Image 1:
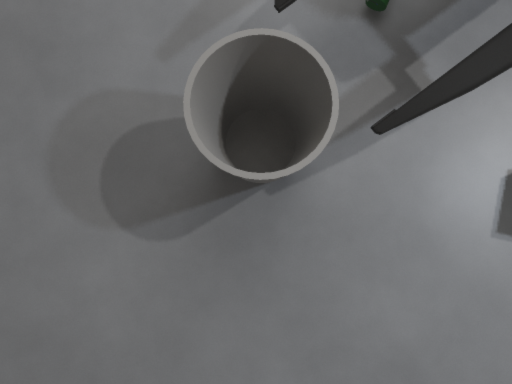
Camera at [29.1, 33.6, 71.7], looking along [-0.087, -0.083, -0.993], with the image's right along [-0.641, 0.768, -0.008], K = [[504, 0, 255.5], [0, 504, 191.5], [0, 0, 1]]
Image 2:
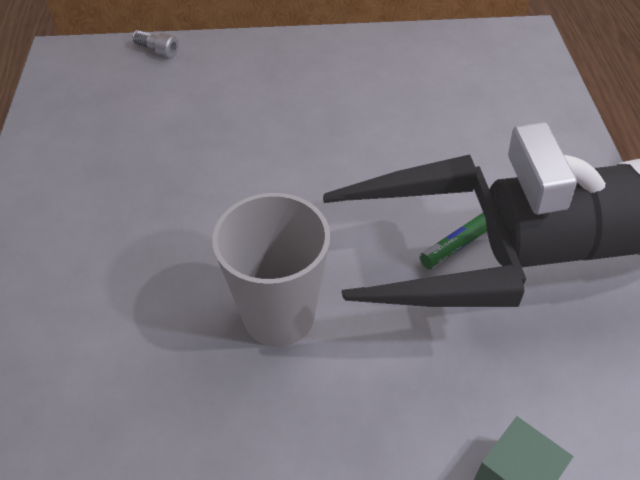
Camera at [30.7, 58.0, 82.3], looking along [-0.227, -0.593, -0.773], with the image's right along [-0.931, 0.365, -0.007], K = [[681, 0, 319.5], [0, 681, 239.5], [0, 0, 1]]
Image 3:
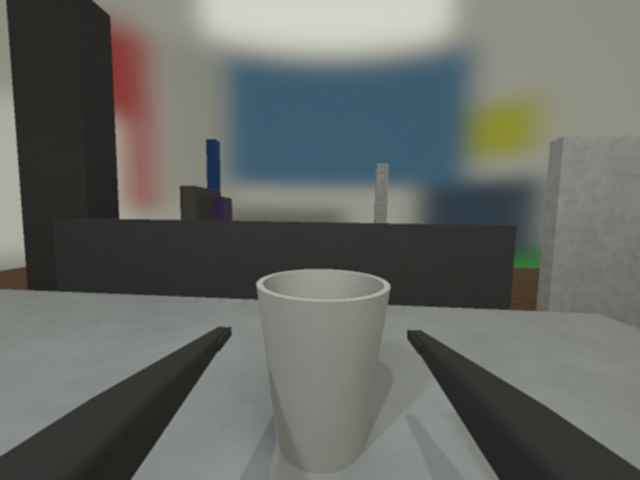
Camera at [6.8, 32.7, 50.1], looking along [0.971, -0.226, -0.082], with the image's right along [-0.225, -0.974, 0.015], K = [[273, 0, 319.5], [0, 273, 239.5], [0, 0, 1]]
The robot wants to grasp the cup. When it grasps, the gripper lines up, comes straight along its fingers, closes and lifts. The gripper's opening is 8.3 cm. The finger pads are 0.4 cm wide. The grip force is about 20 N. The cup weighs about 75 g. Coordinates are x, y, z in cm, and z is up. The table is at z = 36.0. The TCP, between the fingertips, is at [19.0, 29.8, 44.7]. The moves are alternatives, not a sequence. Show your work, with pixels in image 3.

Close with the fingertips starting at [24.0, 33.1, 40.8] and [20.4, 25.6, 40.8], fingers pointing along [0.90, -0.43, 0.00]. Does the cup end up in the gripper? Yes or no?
Open fingertips: [251, 362] and [385, 381]
Their height above the table: 4.8 cm
Way in: clear.
The fingers overlap it by 2.3 cm from their tips.
Width at the pads: 6.3 cm
Once gripped, the pads press on it about 20° from head-on.
Weight: about 75 g
Center of mass: [321, 363]
The pads can hold that.
Answer: Yes

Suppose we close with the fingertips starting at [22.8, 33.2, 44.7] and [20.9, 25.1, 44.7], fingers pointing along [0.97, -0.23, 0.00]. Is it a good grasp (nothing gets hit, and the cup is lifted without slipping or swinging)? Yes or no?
Open fingertips: [248, 310] and [391, 312]
Their height above the table: 8.7 cm
Way in: clear.
The fingers overlap it by 2.6 cm from their tips.
Width at the pads: 7.1 cm
Once gripped, the pads press on it about 20° from head-on.
Weight: about 75 g
Center of mass: [321, 363]
The pads can hold that.
Answer: Yes
